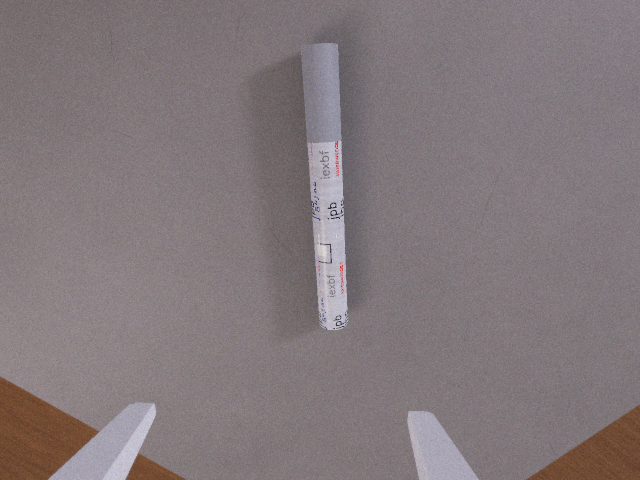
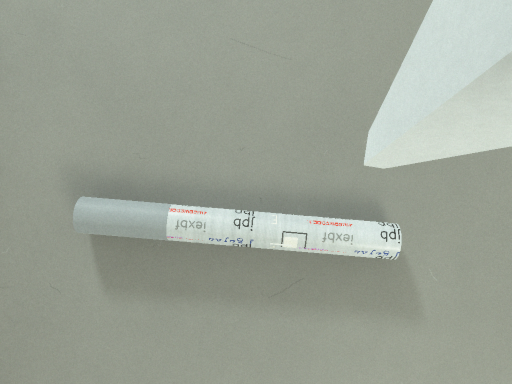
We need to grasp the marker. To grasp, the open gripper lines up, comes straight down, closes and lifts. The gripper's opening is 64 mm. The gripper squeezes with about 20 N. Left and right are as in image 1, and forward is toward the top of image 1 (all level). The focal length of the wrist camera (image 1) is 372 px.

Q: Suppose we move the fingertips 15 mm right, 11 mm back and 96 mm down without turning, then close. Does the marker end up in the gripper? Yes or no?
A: No

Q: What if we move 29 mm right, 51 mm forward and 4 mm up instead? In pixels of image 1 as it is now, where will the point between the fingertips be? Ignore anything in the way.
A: (420, 226)

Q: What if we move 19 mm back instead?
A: (283, 465)
